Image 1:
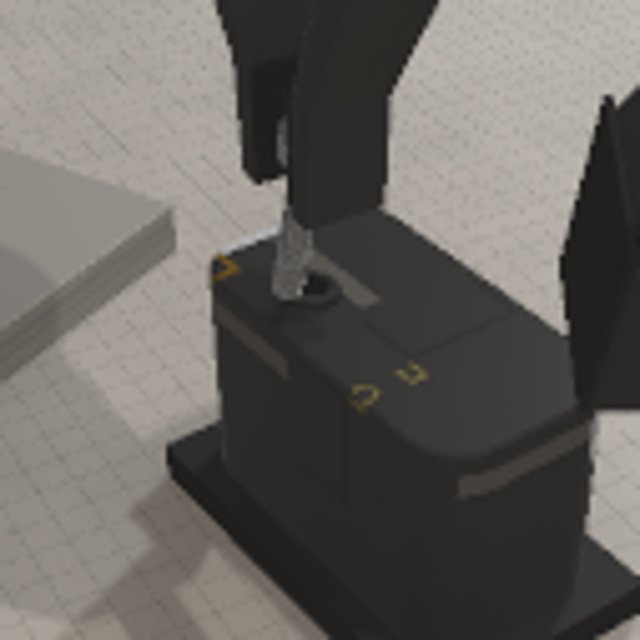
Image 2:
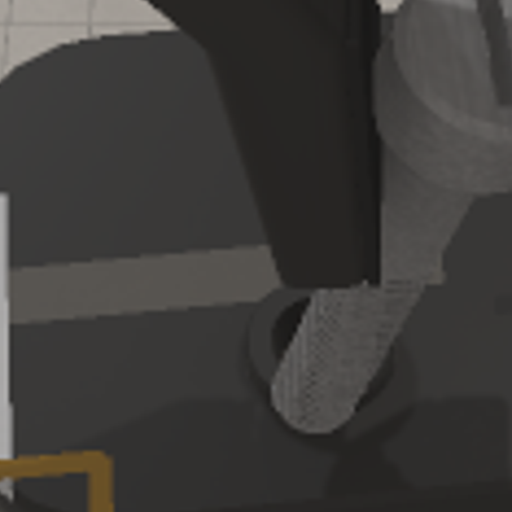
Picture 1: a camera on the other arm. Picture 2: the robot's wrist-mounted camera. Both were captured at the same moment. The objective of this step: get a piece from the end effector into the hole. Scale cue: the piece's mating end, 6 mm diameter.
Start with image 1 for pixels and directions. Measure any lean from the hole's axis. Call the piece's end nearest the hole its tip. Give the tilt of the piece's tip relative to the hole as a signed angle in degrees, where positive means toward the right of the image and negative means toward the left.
-8°

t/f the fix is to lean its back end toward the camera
false

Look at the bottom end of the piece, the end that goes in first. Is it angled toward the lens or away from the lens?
away

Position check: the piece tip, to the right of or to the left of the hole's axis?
Left

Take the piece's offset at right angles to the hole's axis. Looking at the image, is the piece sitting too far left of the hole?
Yes

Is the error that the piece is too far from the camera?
No

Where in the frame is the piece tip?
[286, 288]

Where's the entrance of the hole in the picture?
[312, 285]

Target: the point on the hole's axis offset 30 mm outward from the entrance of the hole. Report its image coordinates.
[309, 147]

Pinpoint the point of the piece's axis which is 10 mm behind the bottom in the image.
[292, 253]

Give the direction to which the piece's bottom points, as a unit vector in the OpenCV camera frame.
[-0.13, 0.53, 0.84]

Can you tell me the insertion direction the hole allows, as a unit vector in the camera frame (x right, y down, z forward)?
[0.01, 0.74, 0.67]

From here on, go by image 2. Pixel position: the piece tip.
[311, 396]

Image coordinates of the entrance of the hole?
[319, 337]

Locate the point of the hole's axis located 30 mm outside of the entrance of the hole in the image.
[286, 84]

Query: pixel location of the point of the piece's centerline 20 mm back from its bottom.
[388, 252]

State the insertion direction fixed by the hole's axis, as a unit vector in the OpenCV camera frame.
[-0.04, 0.47, 0.88]

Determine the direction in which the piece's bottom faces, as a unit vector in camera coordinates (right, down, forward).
[-0.34, 0.44, 0.83]

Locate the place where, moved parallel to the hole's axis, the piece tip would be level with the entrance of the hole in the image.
[312, 403]

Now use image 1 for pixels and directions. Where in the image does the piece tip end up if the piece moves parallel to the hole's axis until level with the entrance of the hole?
[287, 292]

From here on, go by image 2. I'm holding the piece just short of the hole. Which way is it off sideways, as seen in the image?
Left.

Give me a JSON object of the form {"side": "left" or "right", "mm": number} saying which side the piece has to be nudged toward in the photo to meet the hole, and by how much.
{"side": "right", "mm": 1.1}
